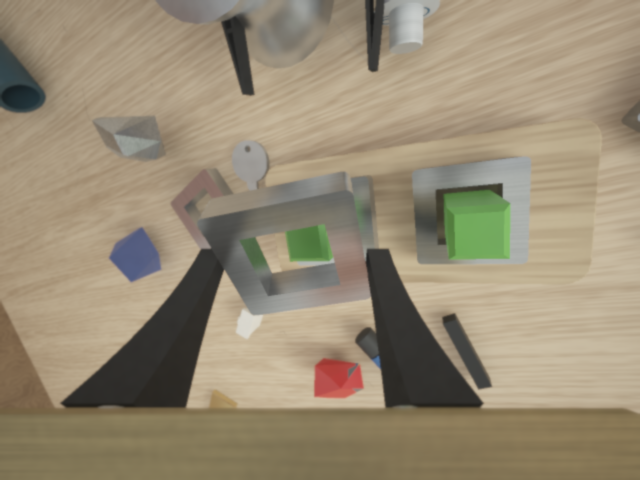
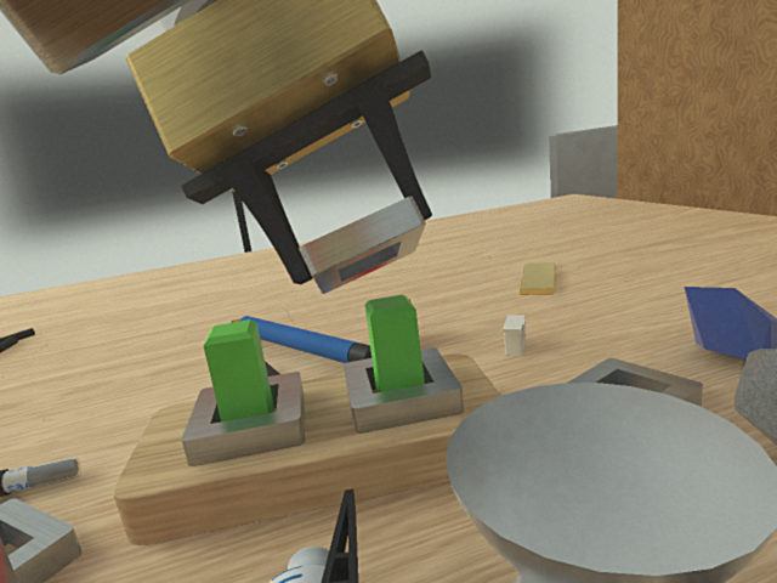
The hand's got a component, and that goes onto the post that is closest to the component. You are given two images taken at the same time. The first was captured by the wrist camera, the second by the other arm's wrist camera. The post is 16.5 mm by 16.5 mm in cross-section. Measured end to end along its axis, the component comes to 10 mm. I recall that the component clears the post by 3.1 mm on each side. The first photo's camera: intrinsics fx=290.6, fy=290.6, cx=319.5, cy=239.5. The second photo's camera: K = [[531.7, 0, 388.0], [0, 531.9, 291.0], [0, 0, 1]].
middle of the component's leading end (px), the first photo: (295, 241)
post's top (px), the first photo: (303, 241)
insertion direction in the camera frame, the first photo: [0.35, -0.26, 0.90]
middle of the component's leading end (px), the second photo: (369, 262)
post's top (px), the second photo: (388, 302)
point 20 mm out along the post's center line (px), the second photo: (382, 248)
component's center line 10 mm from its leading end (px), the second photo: (357, 236)
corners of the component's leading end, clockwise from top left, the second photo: (311, 276), (427, 222), (415, 251), (322, 295)
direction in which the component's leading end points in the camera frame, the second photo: [0.44, 0.89, -0.12]
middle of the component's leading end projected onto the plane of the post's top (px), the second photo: (376, 308)
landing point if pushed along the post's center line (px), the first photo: (315, 228)
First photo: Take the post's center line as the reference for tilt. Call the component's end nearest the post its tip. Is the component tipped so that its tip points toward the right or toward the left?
Its tip points toward the left.
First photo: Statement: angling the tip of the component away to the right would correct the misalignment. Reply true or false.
true
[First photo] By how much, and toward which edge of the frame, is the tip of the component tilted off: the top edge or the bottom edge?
22.4° toward the top edge
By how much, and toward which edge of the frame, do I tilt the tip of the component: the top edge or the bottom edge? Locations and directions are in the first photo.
22.4° toward the bottom edge
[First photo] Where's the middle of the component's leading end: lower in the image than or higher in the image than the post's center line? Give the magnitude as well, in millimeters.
5.3 mm higher
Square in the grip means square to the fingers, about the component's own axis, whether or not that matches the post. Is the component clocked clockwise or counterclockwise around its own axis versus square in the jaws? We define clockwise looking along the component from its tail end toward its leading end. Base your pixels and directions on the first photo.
counterclockwise
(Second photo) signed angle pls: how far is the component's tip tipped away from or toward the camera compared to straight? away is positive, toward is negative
-24.3°
